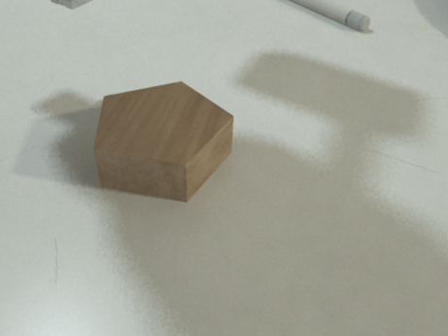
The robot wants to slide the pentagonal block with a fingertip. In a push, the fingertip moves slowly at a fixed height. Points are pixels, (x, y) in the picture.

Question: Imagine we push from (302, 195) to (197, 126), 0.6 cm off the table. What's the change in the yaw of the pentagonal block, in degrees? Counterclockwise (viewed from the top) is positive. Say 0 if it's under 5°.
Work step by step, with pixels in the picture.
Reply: In the picture, it goes mostly left.
The center of mass is at (161, 137). Projected to the push's height, it's at (162, 144).
The push's line passes above the center of mass.
Pushing left, above the center of mass, turns it counterclockwise.
Answer: 35
